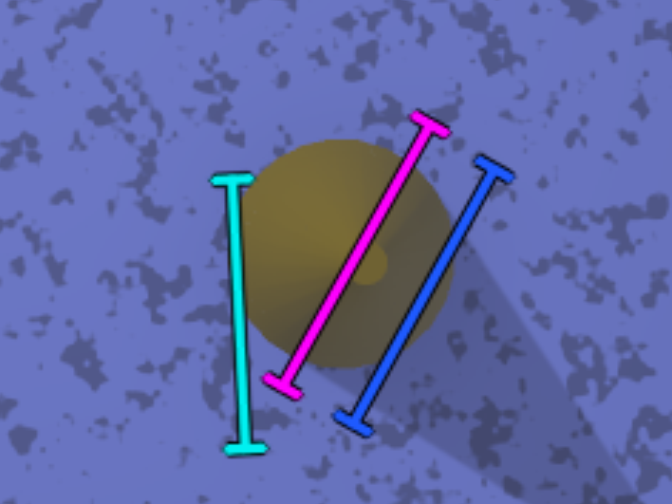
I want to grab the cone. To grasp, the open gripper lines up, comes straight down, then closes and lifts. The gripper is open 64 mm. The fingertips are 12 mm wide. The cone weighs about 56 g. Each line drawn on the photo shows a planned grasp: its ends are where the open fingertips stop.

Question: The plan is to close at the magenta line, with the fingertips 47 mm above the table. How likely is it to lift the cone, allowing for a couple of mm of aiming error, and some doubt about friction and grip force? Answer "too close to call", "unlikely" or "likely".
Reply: likely
